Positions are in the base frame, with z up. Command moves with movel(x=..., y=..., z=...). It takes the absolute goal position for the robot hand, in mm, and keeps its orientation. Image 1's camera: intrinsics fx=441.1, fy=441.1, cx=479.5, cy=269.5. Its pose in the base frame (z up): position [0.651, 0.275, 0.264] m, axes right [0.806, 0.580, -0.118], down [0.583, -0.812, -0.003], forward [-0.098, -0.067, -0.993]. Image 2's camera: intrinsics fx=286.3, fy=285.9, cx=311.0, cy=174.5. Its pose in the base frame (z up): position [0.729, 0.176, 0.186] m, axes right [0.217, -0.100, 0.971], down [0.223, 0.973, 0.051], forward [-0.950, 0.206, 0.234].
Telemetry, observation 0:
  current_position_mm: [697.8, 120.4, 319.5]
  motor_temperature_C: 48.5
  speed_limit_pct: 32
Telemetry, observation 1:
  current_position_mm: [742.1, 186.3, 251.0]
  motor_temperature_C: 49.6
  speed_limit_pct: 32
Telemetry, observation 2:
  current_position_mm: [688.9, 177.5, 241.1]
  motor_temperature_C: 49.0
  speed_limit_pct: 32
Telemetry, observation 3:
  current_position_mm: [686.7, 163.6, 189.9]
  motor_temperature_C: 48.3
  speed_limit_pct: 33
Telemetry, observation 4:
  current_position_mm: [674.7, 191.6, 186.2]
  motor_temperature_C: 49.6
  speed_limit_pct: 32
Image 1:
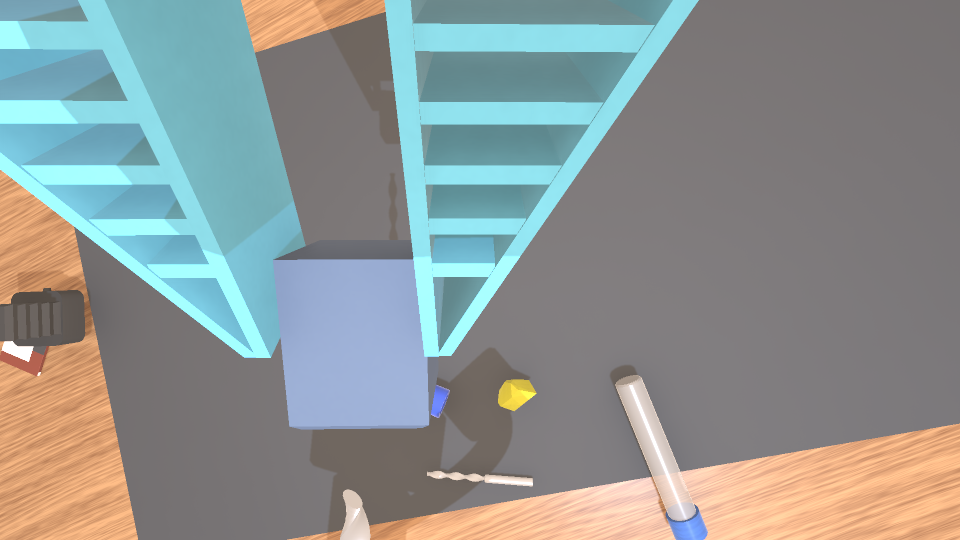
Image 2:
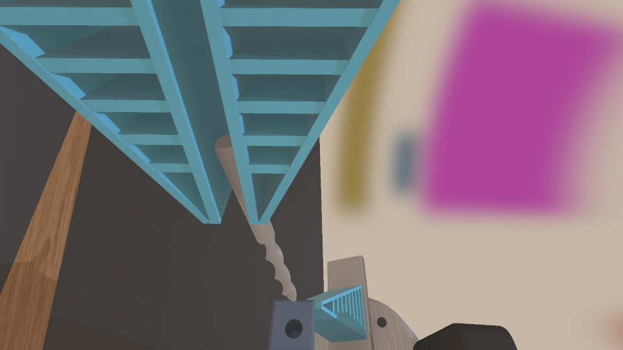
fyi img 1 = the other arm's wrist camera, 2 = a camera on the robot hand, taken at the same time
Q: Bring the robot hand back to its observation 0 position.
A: movel(x=697.8, y=120.4, z=319.5)
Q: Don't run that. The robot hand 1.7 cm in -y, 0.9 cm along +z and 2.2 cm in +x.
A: movel(x=696.7, y=174.6, z=195.2)
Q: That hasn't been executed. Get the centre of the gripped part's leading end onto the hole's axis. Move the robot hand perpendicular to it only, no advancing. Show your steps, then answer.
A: Now at [674.7, 191.6, 186.2]
Move by [4.4, 3.1, -0.3]
x: 674.7 + 4.4 = 679.1
y: 191.6 + 3.1 = 194.7
z: 186.2 - 0.3 = 185.9
Answer: movel(x=679.1, y=194.7, z=185.9)
